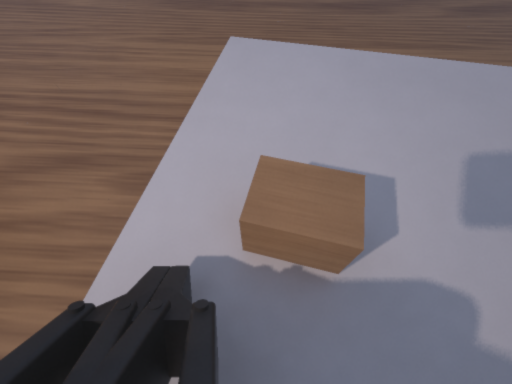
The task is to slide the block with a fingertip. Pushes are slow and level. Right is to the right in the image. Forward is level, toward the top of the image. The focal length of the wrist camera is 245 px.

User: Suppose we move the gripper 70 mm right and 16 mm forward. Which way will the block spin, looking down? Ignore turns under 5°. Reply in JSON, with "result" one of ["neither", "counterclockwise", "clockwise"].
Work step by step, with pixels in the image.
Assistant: The push goes from (172, 288) to (321, 253).
In the image, it goes mostly right.
The center of mass is at (299, 215). Projected to the push's height, it's at (297, 222).
The push's line passes below the center of mass.
Pushing right, below the center of mass, turns it counterclockwise.
Answer: {"result": "counterclockwise"}

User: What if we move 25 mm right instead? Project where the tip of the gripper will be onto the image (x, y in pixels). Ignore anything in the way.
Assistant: (228, 288)

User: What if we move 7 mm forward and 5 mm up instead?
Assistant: (172, 268)

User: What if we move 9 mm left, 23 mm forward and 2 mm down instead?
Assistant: (164, 241)

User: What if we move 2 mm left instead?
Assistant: (167, 288)

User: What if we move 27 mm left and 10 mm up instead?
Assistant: (101, 282)

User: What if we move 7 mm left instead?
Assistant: (157, 288)
